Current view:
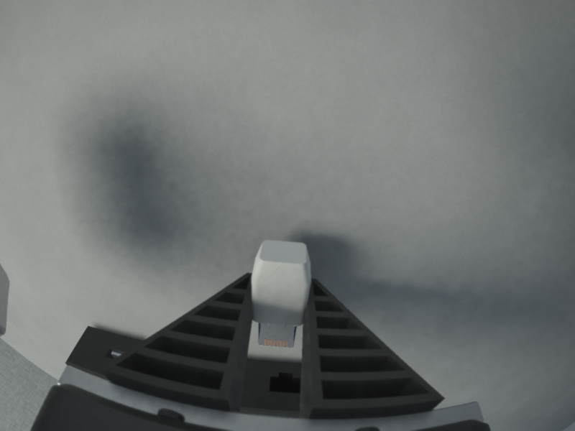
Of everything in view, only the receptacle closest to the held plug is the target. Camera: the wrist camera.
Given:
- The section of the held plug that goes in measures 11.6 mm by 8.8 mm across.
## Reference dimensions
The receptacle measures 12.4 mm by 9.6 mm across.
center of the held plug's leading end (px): (276, 338)
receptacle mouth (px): (285, 384)
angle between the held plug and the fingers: 89°
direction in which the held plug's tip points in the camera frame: [-0.07, 0.86, 0.51]
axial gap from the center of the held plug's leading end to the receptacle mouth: 27.8 mm
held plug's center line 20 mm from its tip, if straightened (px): (280, 297)
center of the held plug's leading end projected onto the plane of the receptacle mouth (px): (272, 377)
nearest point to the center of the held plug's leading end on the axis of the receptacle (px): (291, 346)
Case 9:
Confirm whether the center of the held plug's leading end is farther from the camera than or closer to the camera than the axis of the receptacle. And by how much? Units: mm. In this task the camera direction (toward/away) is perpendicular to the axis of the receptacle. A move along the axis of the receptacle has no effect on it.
2.6 mm farther
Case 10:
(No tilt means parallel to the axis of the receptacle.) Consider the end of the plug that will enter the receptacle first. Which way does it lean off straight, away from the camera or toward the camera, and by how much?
Away from the camera, 3°
